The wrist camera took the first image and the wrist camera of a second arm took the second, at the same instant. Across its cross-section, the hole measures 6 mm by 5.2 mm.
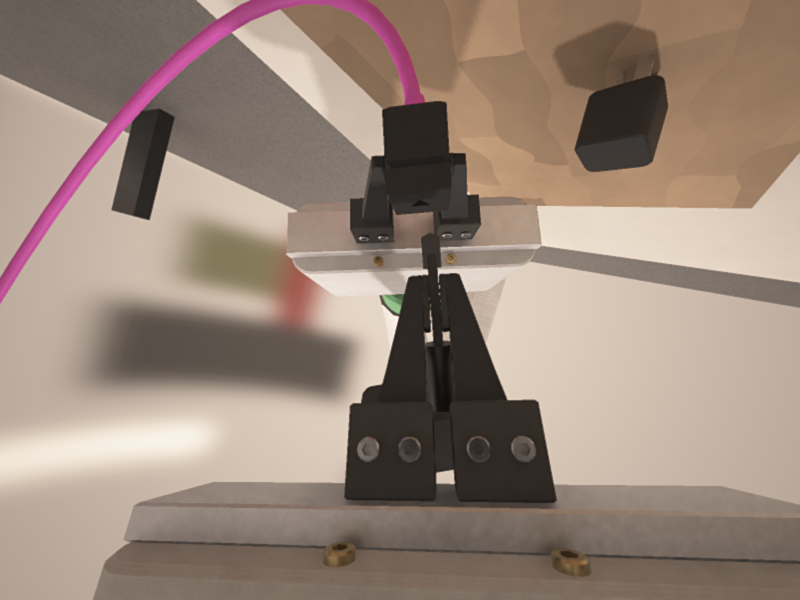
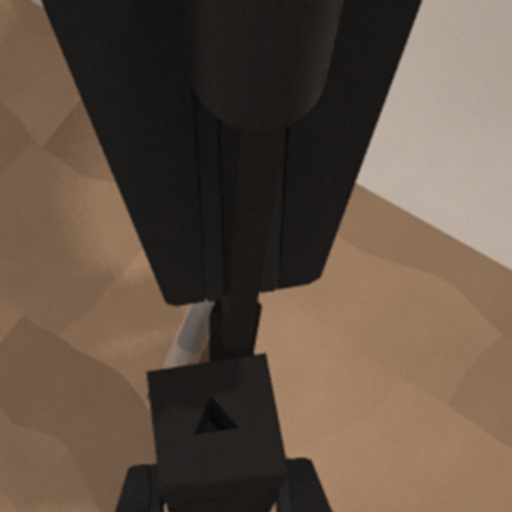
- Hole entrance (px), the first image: [420, 203]
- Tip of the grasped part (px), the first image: [429, 235]
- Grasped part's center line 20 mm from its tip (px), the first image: [435, 310]
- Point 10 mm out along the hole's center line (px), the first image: [422, 239]
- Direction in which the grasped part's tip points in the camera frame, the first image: [-0.07, -1.00, 0.03]
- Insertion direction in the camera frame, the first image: [-0.05, -1.00, 0.02]
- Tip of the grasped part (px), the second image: [229, 348]
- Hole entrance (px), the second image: [214, 419]
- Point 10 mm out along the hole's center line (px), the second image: [214, 382]
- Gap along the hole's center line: 10.0 mm
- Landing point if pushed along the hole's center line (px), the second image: [226, 389]
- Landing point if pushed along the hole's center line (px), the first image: [427, 198]
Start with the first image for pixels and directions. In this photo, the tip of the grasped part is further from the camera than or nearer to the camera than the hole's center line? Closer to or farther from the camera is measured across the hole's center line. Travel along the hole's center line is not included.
Nearer
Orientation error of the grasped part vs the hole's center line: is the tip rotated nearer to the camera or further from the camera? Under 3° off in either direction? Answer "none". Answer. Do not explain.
none
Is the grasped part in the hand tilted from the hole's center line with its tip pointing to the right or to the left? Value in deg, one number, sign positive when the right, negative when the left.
-1.2
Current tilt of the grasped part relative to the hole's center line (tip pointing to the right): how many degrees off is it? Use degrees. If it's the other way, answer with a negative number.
-1.2
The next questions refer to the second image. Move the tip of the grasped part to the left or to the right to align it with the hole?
Left
